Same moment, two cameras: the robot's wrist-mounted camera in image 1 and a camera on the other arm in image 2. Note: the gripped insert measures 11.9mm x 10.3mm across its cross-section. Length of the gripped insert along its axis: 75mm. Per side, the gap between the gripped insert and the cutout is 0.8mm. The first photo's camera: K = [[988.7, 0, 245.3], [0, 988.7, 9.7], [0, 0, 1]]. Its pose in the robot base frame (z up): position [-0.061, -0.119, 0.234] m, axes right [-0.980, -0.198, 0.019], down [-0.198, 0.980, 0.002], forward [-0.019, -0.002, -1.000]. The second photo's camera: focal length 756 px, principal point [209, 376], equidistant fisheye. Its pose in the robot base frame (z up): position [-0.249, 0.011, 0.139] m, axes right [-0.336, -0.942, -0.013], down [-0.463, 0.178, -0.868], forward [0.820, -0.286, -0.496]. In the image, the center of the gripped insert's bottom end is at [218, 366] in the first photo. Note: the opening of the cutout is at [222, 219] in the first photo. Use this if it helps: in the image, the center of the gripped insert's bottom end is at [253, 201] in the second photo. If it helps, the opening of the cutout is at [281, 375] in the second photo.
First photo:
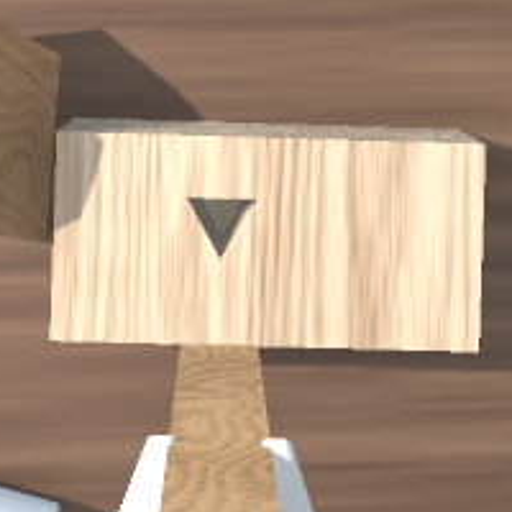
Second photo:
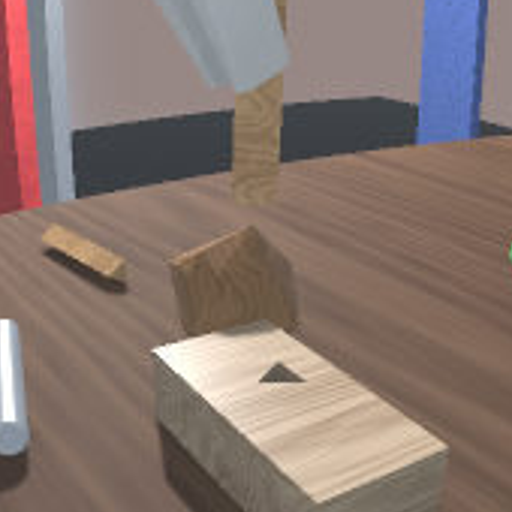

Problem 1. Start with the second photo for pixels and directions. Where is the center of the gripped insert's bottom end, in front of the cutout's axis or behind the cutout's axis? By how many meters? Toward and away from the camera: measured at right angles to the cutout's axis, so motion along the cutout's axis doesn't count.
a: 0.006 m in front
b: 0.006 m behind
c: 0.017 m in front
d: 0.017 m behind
a
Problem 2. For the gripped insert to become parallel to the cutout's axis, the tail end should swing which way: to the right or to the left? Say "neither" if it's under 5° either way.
neither
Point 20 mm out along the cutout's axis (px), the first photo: [221, 241]
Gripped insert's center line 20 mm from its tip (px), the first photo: [218, 415]
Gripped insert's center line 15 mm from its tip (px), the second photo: [255, 146]
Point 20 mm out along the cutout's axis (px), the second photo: [283, 315]
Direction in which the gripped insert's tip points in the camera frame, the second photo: [-0.02, 0.87, 0.49]
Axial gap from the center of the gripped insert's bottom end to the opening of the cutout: 0.056 m
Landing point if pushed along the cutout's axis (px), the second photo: [251, 384]
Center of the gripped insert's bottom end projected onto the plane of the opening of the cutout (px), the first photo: [220, 270]
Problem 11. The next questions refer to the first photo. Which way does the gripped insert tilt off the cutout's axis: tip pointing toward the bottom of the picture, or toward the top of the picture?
Down
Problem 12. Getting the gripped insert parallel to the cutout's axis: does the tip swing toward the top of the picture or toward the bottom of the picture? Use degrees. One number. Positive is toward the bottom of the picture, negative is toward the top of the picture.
-2
